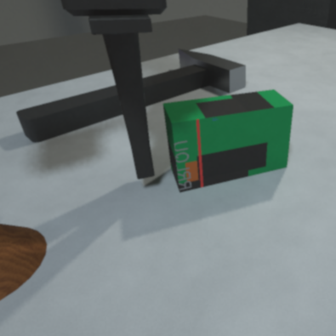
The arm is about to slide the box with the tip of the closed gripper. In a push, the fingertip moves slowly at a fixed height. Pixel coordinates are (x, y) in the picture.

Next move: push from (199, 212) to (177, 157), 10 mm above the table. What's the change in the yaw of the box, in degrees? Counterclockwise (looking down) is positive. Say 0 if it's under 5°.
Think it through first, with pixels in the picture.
In the picture, it goes mostly up.
The center of mass is at (229, 137). Projected to the push's height, it's at (230, 157).
The push's line passes left of the center of mass.
Pushing up, left of the center of mass, turns it clockwise.
Answer: -43
